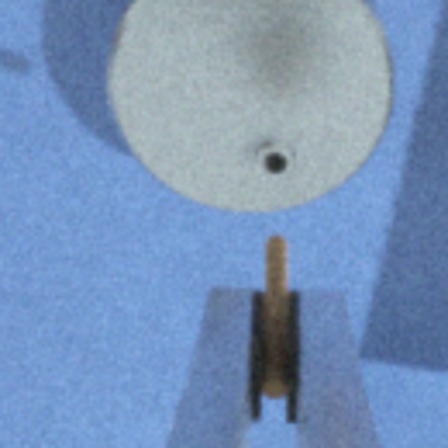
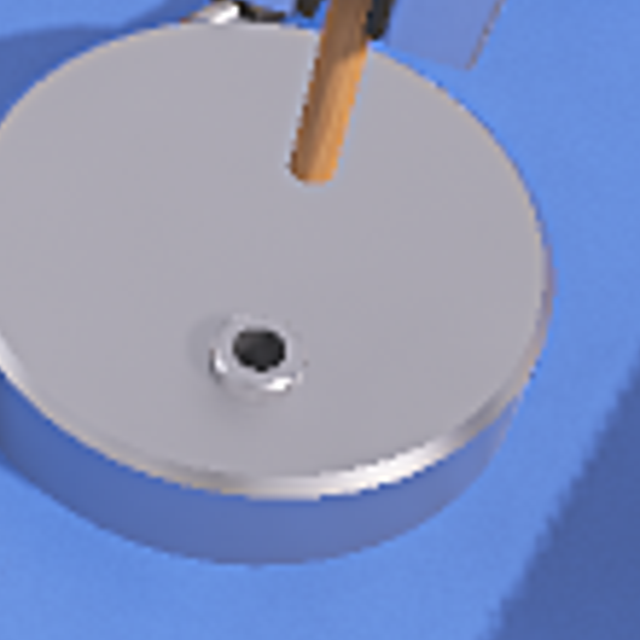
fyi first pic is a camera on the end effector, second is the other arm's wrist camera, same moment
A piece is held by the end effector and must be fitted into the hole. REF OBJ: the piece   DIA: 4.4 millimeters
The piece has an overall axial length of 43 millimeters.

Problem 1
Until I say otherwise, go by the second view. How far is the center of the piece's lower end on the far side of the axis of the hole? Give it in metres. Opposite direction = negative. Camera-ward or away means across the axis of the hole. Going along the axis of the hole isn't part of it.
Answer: -0.0006
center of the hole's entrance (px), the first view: (275, 163)
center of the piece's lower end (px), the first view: (276, 243)
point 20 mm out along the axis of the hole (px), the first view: (274, 209)
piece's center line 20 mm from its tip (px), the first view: (275, 303)
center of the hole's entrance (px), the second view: (259, 349)
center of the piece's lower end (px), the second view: (312, 166)
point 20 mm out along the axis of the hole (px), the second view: (288, 236)
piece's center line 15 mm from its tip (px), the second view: (338, 65)
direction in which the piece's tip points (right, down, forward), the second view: [0.02, 0.55, 0.83]
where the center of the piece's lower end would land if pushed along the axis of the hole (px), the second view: (263, 355)
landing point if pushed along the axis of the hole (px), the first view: (278, 165)
